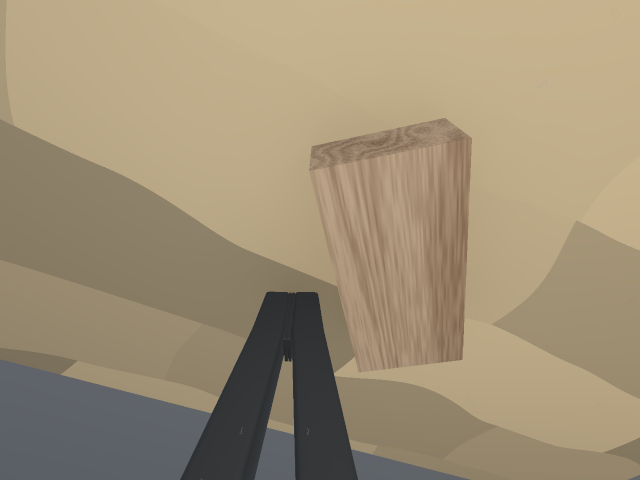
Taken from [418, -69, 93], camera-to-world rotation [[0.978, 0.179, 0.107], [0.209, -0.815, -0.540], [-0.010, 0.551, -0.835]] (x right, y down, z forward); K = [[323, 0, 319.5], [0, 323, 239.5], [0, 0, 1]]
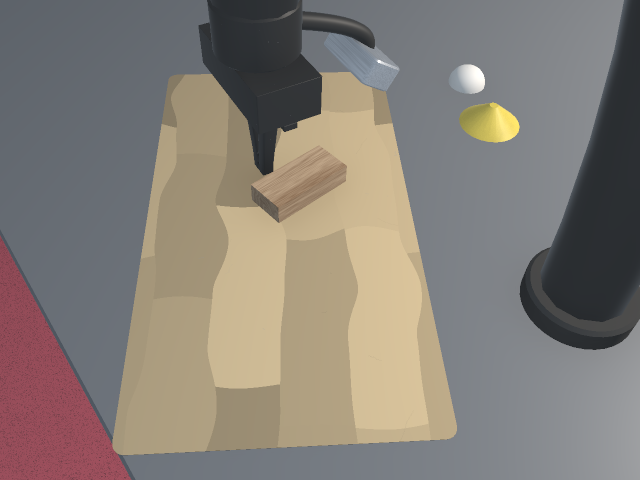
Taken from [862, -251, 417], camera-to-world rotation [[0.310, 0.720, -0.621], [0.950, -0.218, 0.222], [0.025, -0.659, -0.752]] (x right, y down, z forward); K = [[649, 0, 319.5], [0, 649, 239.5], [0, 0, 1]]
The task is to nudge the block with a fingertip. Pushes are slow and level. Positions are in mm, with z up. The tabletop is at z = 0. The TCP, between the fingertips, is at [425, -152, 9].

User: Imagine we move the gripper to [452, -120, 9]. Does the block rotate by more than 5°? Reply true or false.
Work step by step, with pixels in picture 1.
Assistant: The push goes from [292, 303] to [392, 244].
In picture 1, it goes mostly right.
The center of mass is at [395, 264].
The push's line passes above the center of mass.
Pushing right, above the center of mass, turns it clockwise.
Answer: true
